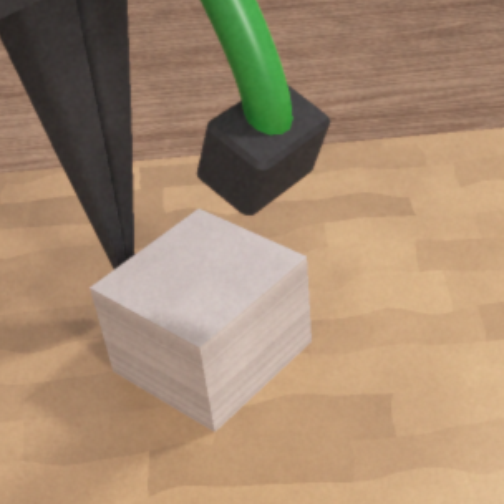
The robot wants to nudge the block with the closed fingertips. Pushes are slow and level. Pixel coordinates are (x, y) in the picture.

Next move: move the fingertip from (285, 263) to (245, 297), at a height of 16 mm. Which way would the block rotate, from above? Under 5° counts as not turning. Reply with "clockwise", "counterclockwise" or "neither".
neither
